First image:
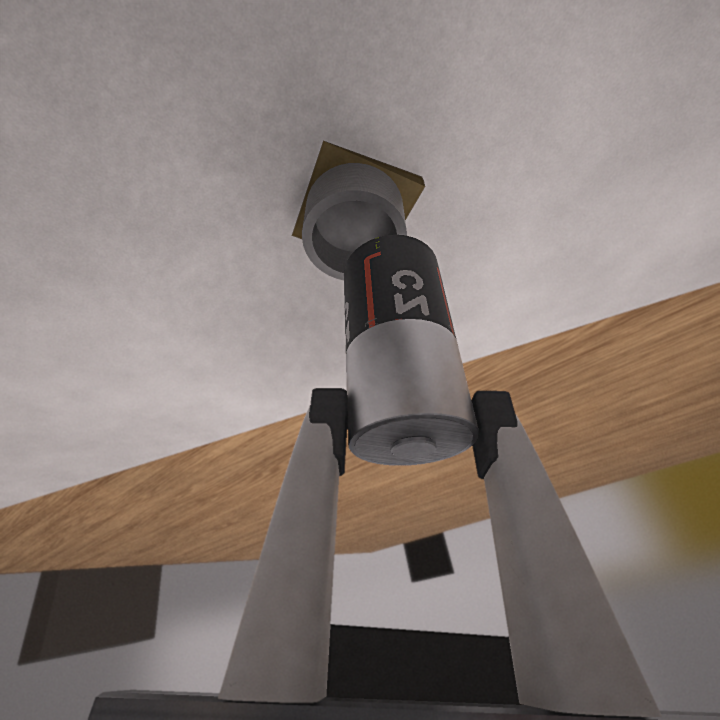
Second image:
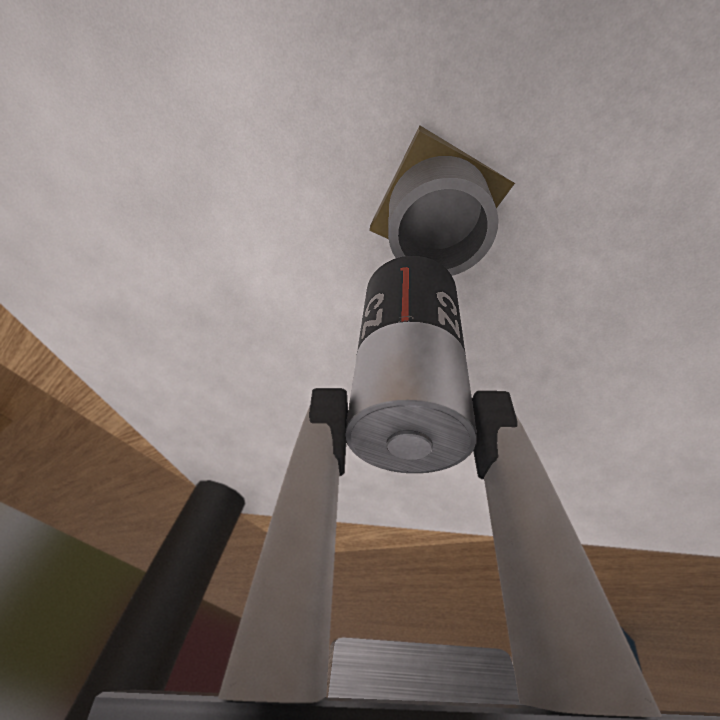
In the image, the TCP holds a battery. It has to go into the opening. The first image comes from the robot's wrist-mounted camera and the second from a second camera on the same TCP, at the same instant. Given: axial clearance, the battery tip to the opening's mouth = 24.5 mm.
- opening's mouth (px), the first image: [354, 240]
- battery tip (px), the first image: [390, 273]
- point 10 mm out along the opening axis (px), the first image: [354, 260]
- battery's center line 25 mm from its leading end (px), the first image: [400, 345]
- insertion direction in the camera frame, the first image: [-0.01, -0.79, 0.61]
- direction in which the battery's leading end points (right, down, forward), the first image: [-0.04, -0.82, 0.57]
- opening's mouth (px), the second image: [442, 233]
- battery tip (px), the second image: [410, 295]
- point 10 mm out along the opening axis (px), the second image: [444, 249]
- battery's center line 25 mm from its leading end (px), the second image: [410, 354]
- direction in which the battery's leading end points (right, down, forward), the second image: [0.10, -0.71, 0.70]
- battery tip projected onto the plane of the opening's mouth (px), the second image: [408, 249]
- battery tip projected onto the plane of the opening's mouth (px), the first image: [386, 223]
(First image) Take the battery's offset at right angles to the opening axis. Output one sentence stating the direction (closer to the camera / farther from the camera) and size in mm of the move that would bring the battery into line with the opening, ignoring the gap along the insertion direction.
Move it 5.9 mm farther from the camera.
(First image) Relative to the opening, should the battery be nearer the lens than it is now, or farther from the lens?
Farther
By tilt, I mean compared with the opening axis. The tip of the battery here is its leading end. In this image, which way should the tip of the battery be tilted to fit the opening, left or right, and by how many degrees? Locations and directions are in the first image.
Right, 2 degrees
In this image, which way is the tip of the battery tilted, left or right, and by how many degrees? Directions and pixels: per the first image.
Left, 2 degrees
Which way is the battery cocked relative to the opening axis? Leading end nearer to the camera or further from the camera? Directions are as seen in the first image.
nearer
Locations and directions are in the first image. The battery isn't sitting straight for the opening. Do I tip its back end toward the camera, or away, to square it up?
Toward
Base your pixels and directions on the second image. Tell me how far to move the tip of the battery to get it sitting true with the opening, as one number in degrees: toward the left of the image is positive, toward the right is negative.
2°
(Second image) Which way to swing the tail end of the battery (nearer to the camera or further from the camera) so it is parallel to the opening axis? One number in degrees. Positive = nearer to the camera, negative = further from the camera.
-3
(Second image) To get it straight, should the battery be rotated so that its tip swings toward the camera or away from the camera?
Toward the camera
